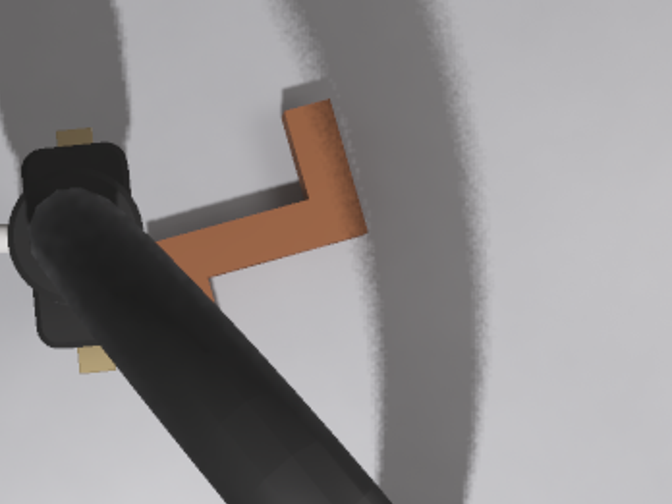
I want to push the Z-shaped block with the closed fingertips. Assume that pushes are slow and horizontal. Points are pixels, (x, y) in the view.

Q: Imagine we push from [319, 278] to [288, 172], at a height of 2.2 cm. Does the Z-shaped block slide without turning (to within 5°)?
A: No

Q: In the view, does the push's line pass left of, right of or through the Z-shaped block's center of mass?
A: Right of it
